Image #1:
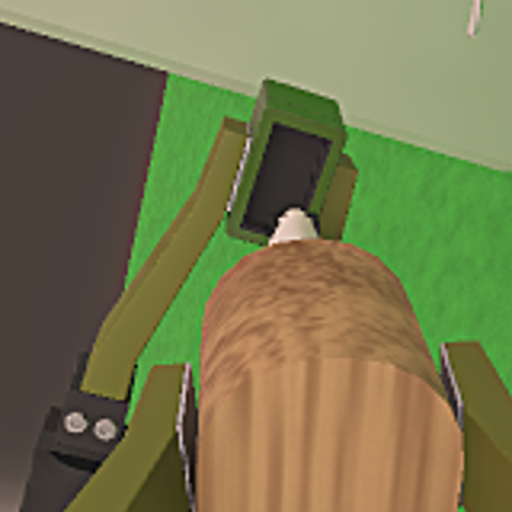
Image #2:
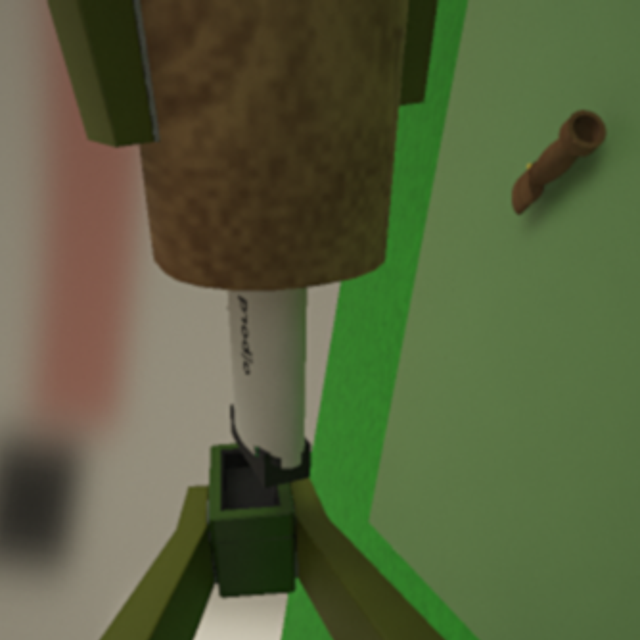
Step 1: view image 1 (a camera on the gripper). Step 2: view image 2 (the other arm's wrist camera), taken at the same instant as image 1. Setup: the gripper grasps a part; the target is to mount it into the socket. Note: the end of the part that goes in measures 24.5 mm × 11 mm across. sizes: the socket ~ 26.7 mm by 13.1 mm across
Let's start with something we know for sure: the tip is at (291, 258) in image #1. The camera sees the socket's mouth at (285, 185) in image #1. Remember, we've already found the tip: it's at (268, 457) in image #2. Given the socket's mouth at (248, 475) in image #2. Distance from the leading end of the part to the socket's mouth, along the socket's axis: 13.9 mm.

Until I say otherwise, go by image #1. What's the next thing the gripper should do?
Twist the part 16° clockwise, as seen from its back end. Move the part 14 mm nearer to the camera. Then slide it straight in.
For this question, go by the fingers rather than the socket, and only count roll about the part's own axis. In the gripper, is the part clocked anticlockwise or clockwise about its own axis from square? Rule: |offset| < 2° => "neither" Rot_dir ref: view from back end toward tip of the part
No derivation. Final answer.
Clockwise
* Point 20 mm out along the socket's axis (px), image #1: (288, 214)
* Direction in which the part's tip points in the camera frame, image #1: [-0.09, -0.48, 0.87]
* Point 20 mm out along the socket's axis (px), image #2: (243, 411)
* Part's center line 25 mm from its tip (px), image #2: (266, 360)
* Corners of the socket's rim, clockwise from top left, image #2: (223, 450), (268, 447), (276, 504), (224, 508)
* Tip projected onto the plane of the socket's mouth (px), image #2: (271, 502)
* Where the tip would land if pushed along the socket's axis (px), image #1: (289, 236)
